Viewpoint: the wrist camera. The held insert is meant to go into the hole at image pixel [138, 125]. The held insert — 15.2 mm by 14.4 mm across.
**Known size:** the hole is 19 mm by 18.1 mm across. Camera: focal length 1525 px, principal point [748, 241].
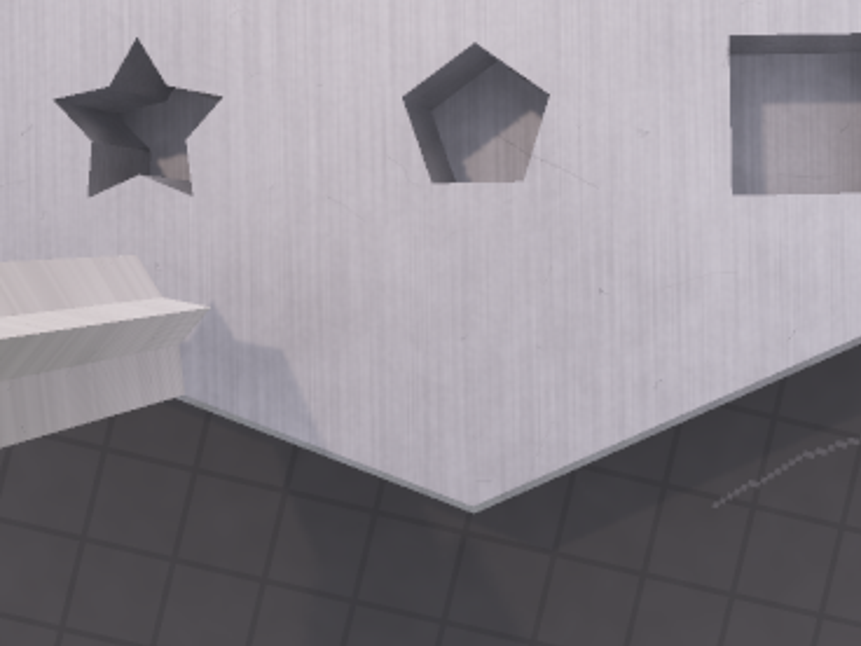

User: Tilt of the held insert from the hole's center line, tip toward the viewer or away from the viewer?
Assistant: Toward

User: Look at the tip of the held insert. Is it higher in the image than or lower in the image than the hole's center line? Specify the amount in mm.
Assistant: Lower, 22 mm

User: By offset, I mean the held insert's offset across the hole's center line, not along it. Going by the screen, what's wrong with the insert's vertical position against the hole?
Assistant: It's low

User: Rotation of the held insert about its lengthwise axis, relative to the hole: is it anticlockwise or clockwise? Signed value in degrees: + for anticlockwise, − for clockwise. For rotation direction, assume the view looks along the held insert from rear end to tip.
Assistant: 0

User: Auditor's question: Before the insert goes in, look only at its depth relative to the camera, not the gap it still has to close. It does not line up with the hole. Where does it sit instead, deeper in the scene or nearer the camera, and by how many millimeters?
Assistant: Nearer the camera, 6 mm

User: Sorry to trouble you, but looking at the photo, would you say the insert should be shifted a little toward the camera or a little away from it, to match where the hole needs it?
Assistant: away

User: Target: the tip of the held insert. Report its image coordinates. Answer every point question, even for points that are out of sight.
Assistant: [141, 332]

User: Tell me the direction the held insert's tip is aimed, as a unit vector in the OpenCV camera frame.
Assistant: [0.02, -0.01, 1.00]

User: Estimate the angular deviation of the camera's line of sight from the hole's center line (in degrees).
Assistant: 21°

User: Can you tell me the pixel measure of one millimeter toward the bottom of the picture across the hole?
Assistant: 8.9

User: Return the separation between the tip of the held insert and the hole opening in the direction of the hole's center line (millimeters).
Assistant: 14 mm

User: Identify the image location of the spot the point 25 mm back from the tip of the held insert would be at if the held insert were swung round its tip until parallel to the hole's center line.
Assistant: [34, 348]

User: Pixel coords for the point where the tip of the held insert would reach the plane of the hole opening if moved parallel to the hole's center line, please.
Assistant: [186, 324]

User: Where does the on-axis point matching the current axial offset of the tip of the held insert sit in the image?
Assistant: [89, 115]

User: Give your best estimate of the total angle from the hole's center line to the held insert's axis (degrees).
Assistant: 3°
